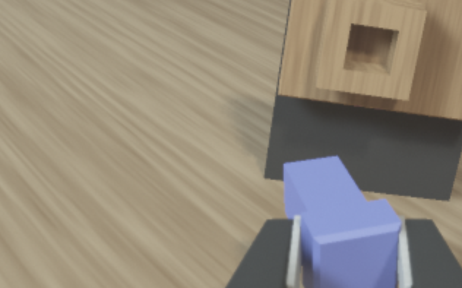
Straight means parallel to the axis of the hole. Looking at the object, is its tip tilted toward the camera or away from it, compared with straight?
toward

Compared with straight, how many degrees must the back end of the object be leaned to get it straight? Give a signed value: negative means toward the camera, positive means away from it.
-5°

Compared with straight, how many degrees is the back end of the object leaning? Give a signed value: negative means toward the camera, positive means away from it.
+5°

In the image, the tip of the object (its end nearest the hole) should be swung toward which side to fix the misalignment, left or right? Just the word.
right

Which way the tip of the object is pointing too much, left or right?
It points too much to the left.

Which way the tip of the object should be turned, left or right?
It should be turned to the right.

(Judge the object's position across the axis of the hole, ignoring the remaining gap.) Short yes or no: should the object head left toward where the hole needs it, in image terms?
No

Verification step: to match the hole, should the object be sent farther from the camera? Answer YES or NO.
NO

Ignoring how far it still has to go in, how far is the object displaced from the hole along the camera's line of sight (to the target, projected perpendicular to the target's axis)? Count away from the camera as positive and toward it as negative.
+13.2 mm

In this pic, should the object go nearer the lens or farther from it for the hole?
Nearer

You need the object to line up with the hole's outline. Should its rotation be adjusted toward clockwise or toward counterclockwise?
It should be adjusted toward clockwise.

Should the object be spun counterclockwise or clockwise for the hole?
Clockwise

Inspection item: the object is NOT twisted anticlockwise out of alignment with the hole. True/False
False
